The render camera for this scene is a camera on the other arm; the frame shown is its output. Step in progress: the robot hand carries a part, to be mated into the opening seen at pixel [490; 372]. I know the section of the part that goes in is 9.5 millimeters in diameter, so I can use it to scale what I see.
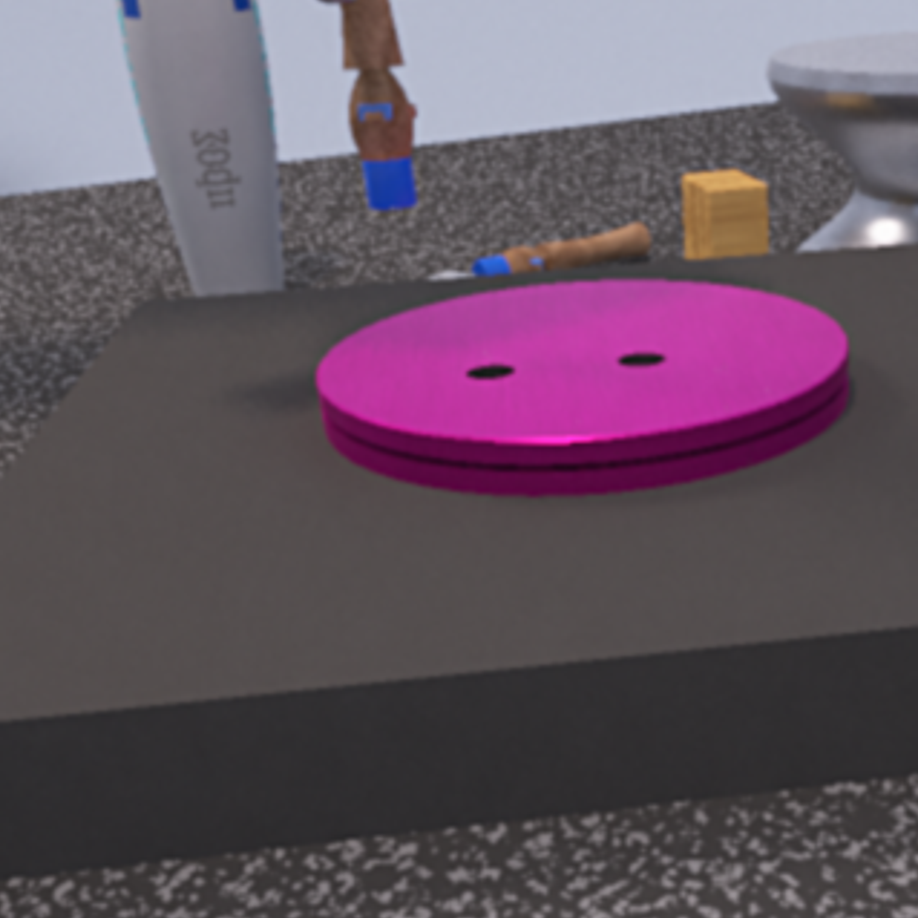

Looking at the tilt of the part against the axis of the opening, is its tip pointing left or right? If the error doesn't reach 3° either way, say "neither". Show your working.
Tip at (393, 206)
30 mm back along its center line: (371, 45)
If it were straight, that would be at (372, 46)
The difference has a component of 1.7 px left
At about 5.32 px/mm, that's 1.7 / 5.32 = 0.3 mm
Its tail end leans asin(0.3 / 30) = 1° that way, so its tip points right
Answer: neither

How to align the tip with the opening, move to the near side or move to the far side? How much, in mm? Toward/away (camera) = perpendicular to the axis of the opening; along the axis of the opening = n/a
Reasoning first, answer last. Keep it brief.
Tip at (393, 206), opening at (490, 372)
Gap along the axis ≈ 29.6 mm
Pushed straight in, it lands at (411, 350)
Its miss has a component of 28.7 px to the far side
Scale that way ≈ 1.44 px/mm
Offset = 28.7 / 1.44 = 19.9 mm
Answer: 19.9 mm to the near side

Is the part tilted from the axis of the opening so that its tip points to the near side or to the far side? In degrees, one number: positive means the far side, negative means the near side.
-5

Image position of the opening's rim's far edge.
(489, 364)

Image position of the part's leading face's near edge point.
(392, 208)

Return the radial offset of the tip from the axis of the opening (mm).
25.2
